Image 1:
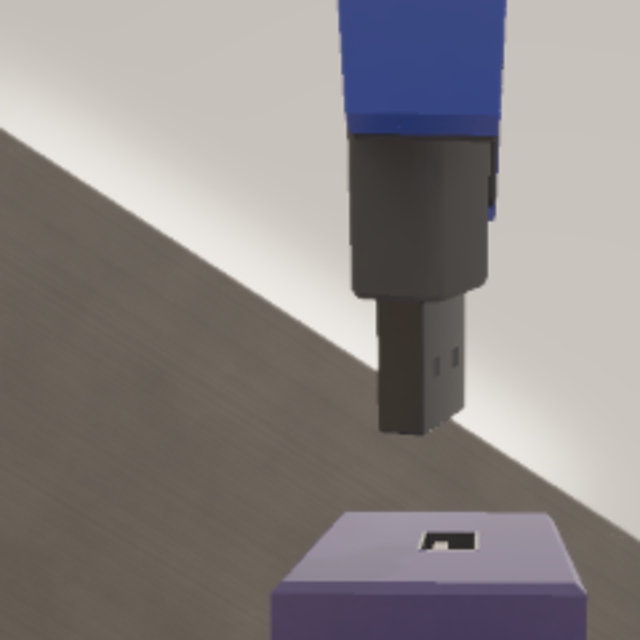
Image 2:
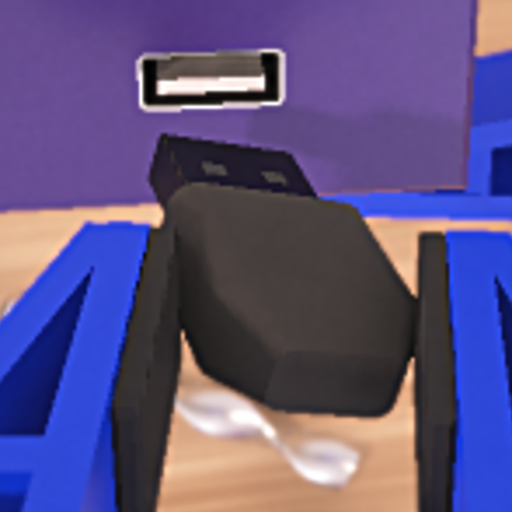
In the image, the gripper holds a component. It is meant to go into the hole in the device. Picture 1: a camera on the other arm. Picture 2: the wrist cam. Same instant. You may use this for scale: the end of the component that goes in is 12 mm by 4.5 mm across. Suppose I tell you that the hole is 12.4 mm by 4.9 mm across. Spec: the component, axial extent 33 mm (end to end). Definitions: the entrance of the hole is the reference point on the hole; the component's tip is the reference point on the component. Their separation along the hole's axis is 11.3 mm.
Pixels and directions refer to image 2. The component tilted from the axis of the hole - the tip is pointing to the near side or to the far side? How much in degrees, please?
1° to the near side

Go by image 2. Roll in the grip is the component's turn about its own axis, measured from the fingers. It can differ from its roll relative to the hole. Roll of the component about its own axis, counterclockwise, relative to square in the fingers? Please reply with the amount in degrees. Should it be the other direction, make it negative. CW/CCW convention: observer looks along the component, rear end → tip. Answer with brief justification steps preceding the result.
Across its tip, its midline runs from (152, 155) to (284, 174)
Square in the fingers, that would run from (150, 174) to (287, 155)
So it's rolled about 17° clockwise
Answer: -17

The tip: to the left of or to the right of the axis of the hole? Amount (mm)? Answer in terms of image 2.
0.4 mm left

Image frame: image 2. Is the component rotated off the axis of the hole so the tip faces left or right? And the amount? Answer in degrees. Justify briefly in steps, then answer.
Tip at (219, 165)
30 mm back along its center line: (325, 363)
If it were straight, that would be at (251, 373)
The difference has a component of 75.1 px right
At about 14.27 px/mm, that's 75.1 / 14.27 = 5.3 mm
Its rear end leans asin(5.3 / 30) = 10° that way, so its tip points left
Answer: 10° left

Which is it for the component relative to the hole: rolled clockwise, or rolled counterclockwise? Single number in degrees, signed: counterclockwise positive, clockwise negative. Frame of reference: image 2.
-17

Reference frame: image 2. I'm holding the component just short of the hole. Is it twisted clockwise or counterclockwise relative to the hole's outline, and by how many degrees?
Clockwise, 17 degrees.

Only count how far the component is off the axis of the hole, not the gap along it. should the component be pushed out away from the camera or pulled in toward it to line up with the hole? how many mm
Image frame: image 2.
pulled in toward the camera, 2.5 mm
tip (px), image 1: (423, 421)
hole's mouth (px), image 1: (449, 540)
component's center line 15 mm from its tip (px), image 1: (422, 257)
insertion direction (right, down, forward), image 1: [-0.01, 0.99, 0.17]
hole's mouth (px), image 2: (211, 80)
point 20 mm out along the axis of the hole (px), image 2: (229, 190)
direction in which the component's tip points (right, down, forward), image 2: [-0.34, -0.47, 0.82]
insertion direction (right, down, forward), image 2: [-0.17, -0.49, 0.86]
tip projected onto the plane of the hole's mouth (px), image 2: (210, 104)
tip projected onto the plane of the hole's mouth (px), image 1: (423, 540)
